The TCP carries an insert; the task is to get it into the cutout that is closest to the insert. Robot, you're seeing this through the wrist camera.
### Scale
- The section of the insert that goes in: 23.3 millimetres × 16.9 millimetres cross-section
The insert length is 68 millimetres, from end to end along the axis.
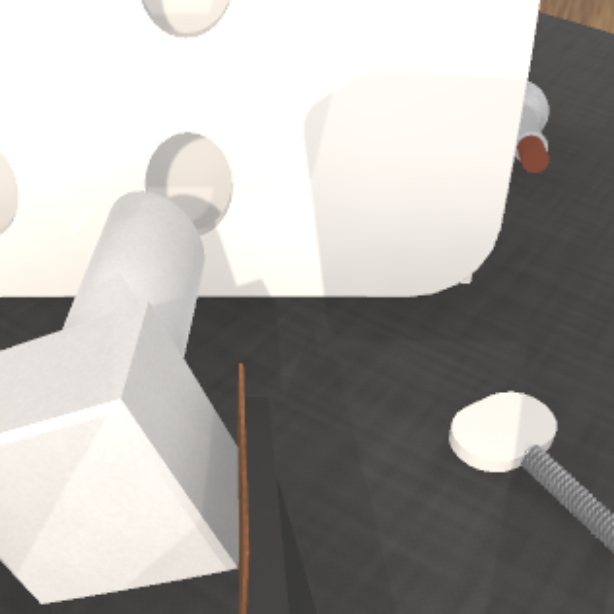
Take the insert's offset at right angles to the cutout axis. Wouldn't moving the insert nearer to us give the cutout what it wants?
Yes
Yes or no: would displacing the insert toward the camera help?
Yes
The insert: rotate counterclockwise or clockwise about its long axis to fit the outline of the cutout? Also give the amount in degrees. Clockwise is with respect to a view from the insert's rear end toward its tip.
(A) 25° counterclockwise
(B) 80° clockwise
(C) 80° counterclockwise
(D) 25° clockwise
D
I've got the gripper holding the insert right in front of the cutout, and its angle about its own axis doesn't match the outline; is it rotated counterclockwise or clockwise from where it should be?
It's rotated 25° counterclockwise from where it should be.
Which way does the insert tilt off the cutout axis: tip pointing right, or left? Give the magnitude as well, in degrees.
6° right
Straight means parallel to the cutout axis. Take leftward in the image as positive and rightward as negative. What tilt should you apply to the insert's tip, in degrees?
6°
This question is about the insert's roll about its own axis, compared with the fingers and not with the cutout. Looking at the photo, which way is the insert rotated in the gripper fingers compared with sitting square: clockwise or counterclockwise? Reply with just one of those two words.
counterclockwise
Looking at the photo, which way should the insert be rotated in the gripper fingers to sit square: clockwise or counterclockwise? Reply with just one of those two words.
clockwise
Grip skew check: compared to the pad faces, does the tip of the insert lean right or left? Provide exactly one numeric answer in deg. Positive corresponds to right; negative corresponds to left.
6
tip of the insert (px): [156, 243]
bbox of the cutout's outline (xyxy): [145, 133, 232, 237]
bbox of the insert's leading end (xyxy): [108, 191, 204, 292]
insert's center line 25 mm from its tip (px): [131, 323]
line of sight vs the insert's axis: 34°
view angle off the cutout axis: 29°
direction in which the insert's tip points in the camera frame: [0.11, -0.62, 0.78]
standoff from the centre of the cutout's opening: 12.5 mm
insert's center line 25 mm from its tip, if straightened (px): [148, 324]
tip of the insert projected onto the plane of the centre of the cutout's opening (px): [159, 209]
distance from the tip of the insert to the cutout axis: 7.9 mm
